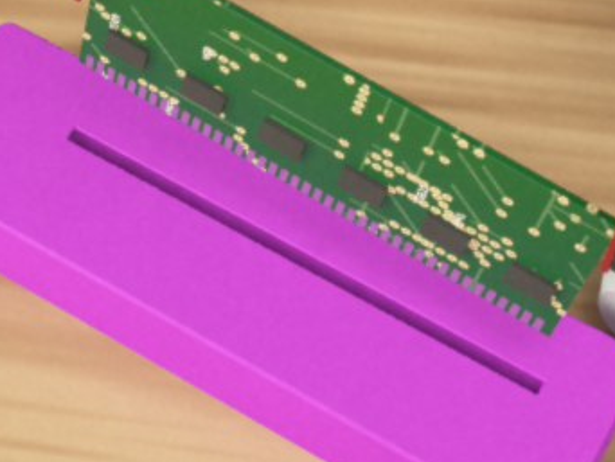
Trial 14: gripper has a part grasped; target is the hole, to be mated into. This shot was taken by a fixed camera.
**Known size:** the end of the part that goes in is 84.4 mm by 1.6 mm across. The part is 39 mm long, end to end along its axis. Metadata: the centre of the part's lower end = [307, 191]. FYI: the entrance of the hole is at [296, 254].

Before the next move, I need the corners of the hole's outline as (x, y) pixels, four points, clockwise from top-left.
[80, 130], [539, 377], [532, 391], [72, 141]
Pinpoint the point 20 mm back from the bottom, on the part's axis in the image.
[329, 132]
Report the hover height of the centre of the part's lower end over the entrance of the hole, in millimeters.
15
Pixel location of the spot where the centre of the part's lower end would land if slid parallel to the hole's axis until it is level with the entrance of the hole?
[298, 238]
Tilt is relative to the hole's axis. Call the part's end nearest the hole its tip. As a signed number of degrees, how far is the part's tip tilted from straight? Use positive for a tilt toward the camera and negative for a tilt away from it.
-2°
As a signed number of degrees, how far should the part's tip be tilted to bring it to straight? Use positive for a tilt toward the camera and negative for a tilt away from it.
+2°
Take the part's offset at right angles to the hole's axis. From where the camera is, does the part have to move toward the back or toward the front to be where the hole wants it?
front
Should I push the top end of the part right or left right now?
Left
